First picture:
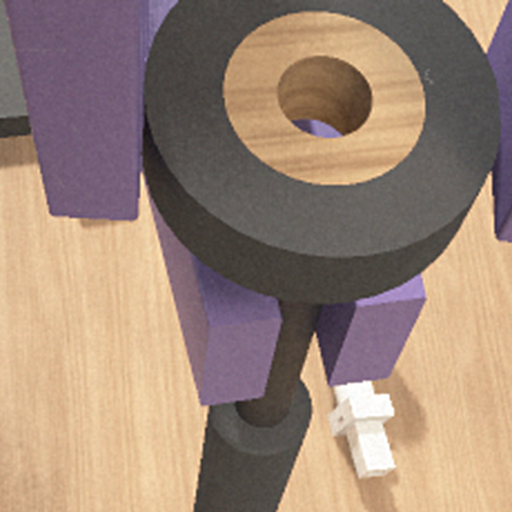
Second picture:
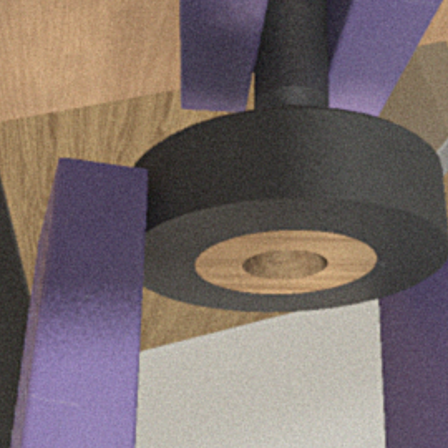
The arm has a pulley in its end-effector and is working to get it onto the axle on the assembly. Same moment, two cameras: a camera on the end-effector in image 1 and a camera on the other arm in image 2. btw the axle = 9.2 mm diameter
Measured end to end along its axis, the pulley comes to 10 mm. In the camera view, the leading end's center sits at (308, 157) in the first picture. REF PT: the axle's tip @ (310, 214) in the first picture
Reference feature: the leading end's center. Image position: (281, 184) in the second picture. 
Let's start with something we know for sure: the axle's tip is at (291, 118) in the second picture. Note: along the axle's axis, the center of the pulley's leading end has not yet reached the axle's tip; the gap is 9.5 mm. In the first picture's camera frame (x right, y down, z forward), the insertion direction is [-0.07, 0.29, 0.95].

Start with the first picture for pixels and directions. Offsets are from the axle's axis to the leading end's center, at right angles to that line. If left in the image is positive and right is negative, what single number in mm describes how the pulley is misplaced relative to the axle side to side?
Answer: +1.8 mm

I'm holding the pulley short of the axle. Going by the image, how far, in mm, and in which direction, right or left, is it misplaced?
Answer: 1.8 mm, left

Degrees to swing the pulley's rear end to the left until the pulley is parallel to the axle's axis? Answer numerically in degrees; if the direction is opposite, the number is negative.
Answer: 2

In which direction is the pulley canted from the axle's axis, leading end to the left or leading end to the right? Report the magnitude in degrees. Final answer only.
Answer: Left, 2°
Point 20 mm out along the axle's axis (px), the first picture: (339, 102)
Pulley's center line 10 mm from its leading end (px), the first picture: (325, 97)
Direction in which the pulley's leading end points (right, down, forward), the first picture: [-0.10, 0.29, 0.95]
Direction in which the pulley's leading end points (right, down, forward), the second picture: [0.00, -0.95, 0.30]
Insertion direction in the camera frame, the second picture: [0.02, -0.95, 0.31]
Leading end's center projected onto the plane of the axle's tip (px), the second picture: (281, 112)
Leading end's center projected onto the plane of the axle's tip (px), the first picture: (296, 206)

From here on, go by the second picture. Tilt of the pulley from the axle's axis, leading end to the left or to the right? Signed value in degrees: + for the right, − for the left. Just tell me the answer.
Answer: -1
